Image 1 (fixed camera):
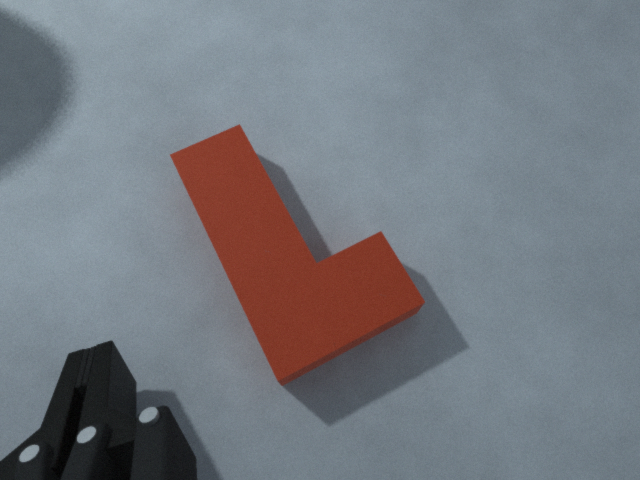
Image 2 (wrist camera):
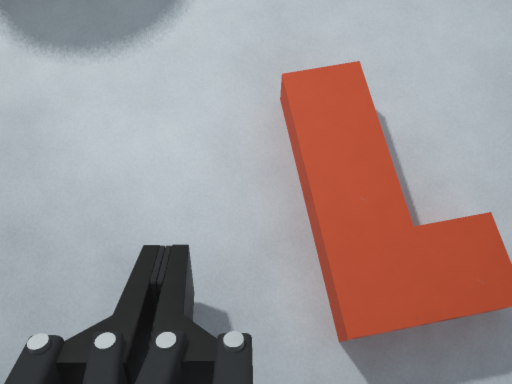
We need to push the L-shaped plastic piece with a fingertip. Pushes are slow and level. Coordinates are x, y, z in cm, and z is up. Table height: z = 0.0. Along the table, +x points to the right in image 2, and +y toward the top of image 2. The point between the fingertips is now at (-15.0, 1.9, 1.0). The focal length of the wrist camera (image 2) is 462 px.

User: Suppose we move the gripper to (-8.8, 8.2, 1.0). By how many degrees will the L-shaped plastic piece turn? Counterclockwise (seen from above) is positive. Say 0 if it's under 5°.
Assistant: -23

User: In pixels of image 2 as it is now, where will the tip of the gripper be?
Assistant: (355, 94)
